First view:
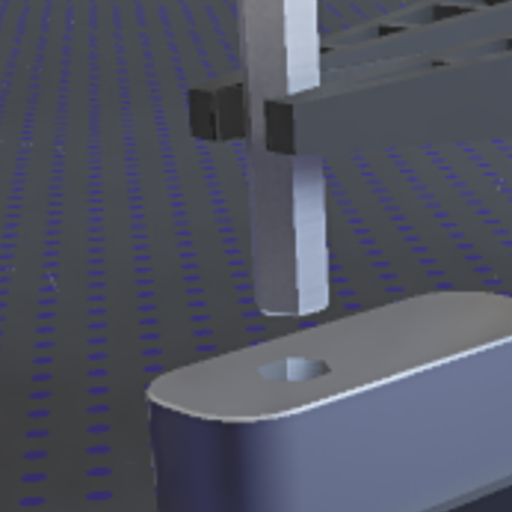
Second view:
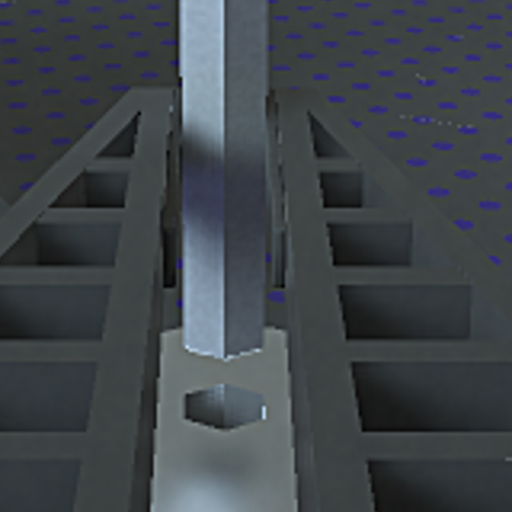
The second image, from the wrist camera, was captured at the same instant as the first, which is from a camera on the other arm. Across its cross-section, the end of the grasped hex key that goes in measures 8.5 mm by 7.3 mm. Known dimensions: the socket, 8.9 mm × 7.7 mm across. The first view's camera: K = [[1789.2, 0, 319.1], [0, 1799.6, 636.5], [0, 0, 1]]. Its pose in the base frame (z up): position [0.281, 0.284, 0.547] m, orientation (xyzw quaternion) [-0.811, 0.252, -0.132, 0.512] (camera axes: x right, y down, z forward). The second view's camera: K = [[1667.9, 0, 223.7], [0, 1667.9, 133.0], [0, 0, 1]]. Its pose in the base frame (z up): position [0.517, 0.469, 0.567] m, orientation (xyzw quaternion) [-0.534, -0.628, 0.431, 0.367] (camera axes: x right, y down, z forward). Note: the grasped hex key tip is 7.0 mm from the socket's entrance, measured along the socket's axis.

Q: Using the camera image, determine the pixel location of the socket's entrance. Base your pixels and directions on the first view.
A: (294, 369)
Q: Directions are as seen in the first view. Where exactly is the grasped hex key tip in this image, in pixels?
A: (291, 307)
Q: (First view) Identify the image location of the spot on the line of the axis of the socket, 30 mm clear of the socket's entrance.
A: (280, 89)
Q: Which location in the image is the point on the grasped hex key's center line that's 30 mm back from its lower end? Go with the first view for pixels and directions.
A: (277, 17)
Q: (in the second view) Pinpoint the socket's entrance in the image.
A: (224, 406)
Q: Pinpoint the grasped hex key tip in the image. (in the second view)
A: (224, 341)
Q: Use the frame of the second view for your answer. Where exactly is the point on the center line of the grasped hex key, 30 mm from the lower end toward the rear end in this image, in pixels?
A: (224, 34)
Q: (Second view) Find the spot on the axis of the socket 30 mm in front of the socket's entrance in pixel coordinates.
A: (224, 109)
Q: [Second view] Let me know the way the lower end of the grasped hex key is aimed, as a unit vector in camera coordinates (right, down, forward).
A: [0.00, 0.93, 0.36]
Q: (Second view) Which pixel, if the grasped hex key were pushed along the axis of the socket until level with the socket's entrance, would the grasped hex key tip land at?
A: (224, 407)
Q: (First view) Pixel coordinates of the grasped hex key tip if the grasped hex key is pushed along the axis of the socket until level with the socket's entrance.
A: (295, 369)
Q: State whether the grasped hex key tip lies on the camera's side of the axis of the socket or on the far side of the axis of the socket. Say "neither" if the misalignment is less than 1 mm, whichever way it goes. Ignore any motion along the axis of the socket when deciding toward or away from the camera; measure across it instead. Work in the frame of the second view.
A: neither
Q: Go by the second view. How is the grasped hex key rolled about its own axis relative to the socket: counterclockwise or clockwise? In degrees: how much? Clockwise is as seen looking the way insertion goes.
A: 0°
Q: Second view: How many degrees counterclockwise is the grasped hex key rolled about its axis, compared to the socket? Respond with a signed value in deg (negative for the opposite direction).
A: 0
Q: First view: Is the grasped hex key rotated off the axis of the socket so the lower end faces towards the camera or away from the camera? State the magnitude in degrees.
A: 0°
